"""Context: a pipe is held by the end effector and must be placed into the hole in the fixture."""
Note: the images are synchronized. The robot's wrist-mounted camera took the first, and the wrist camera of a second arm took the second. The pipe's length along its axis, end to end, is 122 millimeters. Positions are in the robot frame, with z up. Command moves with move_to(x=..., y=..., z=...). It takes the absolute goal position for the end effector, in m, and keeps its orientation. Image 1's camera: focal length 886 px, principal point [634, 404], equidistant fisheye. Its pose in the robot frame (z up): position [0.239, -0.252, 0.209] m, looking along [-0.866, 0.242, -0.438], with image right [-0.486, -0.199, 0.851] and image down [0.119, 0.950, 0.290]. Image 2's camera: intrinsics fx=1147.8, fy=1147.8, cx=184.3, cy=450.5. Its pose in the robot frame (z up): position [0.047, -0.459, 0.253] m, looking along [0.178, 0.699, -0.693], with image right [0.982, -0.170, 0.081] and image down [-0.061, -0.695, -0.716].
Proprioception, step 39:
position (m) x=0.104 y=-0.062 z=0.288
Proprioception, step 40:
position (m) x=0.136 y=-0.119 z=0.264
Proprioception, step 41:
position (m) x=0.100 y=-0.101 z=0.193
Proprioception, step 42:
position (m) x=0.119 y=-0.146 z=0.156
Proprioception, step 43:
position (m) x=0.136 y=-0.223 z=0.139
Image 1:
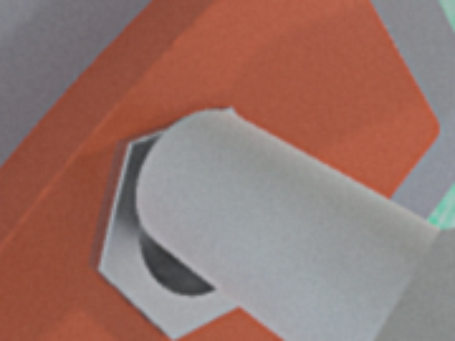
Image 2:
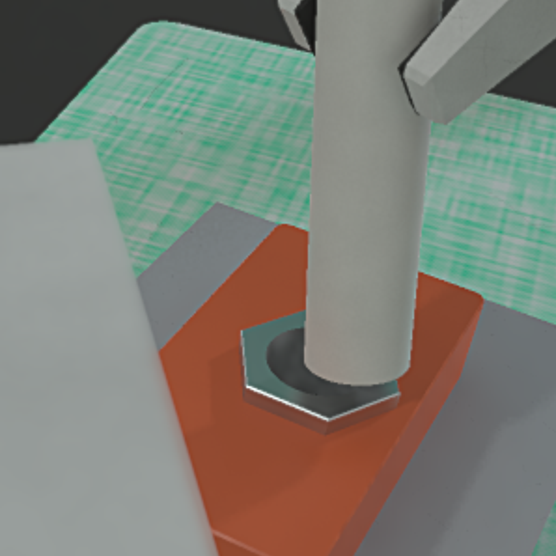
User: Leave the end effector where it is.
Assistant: move_to(x=0.136, y=-0.223, z=0.139)
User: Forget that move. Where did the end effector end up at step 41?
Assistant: x=0.100 y=-0.101 z=0.193
